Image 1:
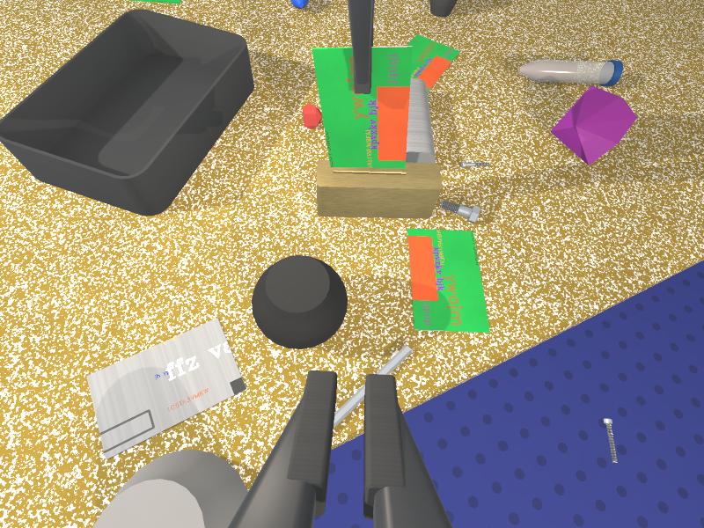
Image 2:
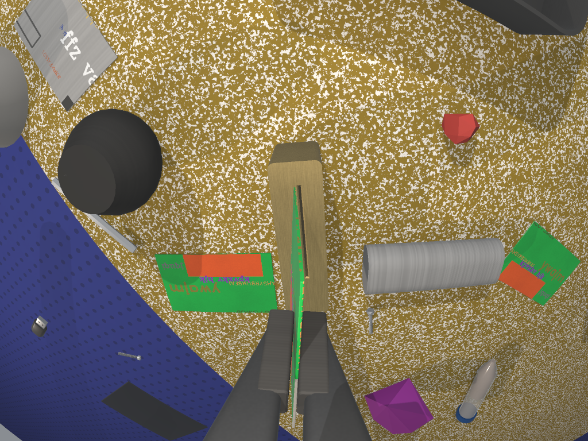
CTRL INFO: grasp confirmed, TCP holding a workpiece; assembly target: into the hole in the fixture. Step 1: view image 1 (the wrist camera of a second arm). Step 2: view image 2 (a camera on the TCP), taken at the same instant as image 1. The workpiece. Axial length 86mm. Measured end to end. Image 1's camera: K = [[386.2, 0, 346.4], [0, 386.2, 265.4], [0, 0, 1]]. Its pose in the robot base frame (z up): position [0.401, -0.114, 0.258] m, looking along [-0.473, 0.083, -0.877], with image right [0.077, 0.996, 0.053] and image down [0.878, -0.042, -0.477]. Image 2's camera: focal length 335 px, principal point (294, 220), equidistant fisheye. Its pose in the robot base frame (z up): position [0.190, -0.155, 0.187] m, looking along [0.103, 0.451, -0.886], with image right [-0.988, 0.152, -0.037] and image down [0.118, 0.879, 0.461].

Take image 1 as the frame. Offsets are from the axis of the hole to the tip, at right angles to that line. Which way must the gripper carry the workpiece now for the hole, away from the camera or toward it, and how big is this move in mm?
Away from the camera, 5.4 mm.
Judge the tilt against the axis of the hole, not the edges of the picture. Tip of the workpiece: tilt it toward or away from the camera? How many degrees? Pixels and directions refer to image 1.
Away, 3°
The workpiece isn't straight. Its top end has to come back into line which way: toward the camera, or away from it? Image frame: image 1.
toward
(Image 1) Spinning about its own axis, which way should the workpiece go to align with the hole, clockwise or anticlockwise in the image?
It should go anticlockwise.
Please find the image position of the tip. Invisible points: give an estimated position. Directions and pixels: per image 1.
(367, 167)
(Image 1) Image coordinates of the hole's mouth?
(369, 172)
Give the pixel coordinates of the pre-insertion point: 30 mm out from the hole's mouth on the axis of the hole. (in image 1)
(374, 142)
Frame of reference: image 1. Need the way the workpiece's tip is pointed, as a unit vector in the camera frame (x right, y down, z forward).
[0.08, 0.53, 0.84]
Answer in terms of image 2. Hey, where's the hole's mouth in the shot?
(303, 235)
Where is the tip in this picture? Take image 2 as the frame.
(292, 241)
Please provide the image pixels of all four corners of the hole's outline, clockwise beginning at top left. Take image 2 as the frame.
(298, 188), (300, 188), (308, 275), (305, 275)
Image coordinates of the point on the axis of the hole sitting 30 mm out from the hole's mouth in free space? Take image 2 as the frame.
(302, 269)
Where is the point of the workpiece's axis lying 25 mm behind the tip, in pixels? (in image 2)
(293, 264)
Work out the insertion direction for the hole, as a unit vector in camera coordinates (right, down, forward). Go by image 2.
[0.04, -0.46, 0.89]
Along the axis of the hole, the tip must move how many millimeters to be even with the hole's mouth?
10.9 mm
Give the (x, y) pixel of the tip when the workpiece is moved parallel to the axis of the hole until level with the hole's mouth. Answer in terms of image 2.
(293, 230)
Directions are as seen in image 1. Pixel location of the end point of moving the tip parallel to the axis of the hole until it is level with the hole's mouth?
(365, 177)
